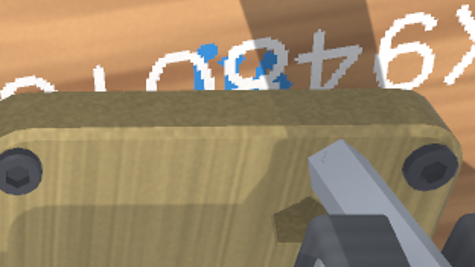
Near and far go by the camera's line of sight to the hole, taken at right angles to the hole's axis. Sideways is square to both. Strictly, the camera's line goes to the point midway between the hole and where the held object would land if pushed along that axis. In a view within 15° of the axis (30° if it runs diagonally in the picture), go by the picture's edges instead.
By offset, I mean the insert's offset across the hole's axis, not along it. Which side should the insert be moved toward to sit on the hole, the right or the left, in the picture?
left
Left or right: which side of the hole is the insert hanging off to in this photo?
right
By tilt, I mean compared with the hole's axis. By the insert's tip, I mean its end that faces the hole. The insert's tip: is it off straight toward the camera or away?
Away, by 5°.
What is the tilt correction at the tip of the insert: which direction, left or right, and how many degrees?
Right, 4°
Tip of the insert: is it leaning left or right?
Left.
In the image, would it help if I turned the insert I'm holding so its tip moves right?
Yes
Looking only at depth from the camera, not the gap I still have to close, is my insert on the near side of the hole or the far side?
It's on the near side.
